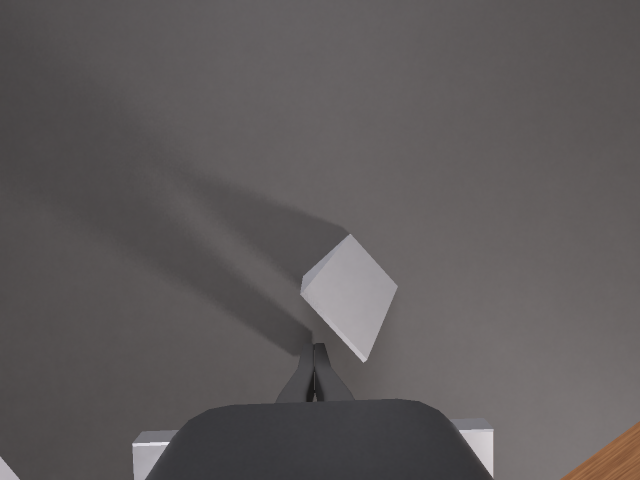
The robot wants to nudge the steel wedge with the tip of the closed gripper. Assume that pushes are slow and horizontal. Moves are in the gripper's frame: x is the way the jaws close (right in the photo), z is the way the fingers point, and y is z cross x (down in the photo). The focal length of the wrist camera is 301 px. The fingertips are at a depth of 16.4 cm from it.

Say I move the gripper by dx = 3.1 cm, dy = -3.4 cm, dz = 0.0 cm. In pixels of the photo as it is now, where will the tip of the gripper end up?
[369, 291]

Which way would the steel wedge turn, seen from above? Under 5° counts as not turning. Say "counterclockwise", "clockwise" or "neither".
counterclockwise
